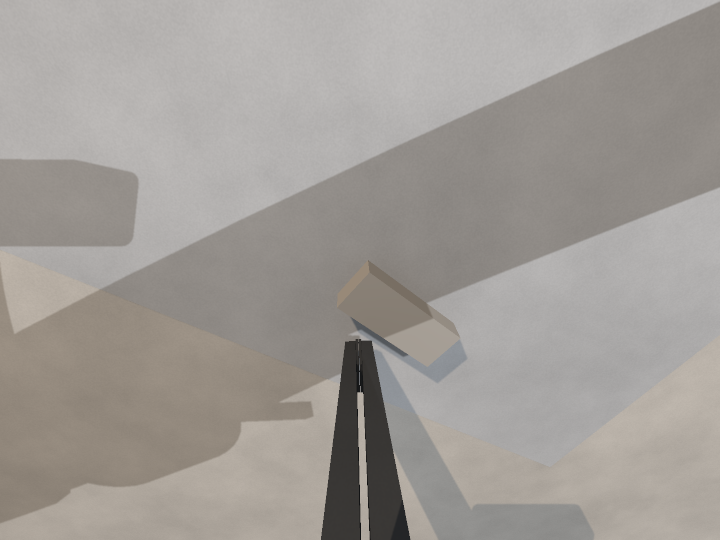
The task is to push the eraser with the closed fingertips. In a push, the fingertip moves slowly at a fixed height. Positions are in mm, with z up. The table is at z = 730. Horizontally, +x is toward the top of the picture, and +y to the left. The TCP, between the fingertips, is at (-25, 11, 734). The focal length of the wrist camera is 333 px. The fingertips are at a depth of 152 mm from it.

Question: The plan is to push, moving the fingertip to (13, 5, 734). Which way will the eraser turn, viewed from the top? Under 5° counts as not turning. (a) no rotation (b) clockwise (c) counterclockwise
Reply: b

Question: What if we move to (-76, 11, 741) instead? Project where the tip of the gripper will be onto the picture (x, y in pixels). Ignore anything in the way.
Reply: (359, 442)
